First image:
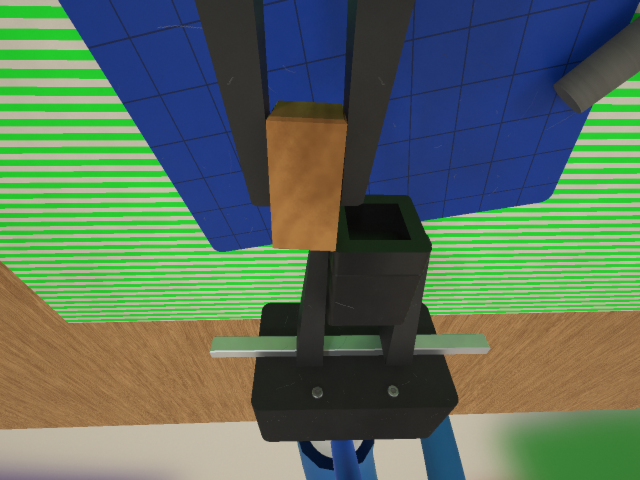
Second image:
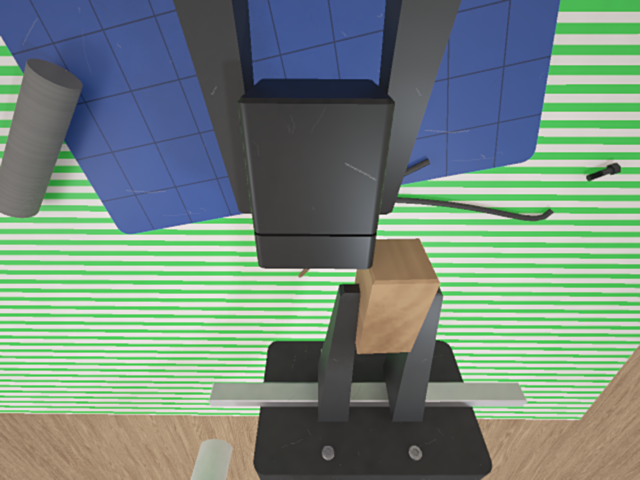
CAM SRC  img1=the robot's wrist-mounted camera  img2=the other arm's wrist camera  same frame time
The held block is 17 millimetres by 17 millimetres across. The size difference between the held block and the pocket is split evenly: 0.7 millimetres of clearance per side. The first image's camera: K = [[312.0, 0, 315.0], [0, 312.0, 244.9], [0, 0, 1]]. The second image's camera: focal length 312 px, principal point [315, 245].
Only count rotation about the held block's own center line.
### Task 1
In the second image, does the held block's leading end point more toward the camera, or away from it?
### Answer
Toward
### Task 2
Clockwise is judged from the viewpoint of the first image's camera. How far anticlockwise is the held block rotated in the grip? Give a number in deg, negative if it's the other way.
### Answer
-3.3
